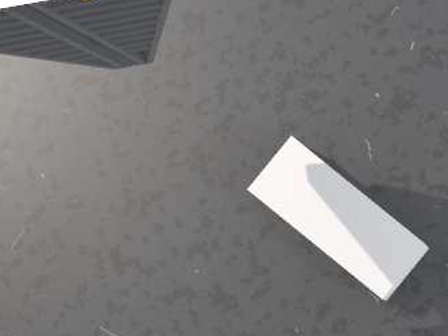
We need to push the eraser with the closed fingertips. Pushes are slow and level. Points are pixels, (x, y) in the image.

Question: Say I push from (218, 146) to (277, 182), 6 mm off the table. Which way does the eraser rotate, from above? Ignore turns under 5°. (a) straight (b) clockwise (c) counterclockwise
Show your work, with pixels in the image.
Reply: In the image, it goes mostly right.
The center of mass is at (339, 219).
The push's line passes through the center of mass.
Pushing right, through the center of mass, slides it with almost no turn.
Answer: a
